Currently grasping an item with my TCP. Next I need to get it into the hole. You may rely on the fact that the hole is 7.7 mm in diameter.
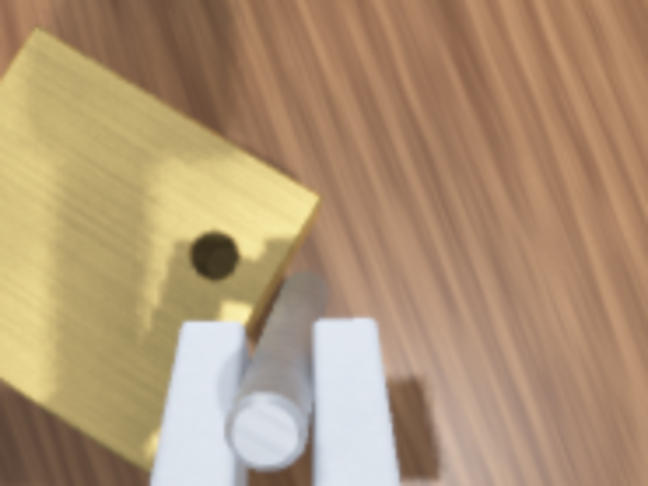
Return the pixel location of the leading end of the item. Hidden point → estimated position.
(305, 293)

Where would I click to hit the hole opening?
(214, 256)

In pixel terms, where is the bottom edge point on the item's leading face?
(305, 310)

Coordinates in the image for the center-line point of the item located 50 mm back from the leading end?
(282, 373)

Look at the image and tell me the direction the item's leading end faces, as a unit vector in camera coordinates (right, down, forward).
[-0.02, 0.02, 1.00]

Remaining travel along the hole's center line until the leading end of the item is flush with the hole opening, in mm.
Hard to tell from nearly end-on: about 0 to 11 mm. A side view would settle it.

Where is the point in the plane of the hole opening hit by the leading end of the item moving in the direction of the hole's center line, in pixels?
(304, 293)

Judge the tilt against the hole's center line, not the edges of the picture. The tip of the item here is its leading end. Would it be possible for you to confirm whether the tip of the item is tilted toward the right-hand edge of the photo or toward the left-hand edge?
It is tilted toward the right-hand edge.

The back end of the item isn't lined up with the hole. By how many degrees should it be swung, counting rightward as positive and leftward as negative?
+4°

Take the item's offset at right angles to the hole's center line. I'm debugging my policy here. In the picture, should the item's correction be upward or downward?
Upward

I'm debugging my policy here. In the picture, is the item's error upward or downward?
Downward

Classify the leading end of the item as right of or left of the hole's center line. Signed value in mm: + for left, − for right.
-15

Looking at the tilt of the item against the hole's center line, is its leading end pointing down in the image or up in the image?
up

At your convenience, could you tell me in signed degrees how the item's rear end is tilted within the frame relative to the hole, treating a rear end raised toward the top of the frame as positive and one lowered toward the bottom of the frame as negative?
-11°

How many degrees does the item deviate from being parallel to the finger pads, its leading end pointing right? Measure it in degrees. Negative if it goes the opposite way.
0
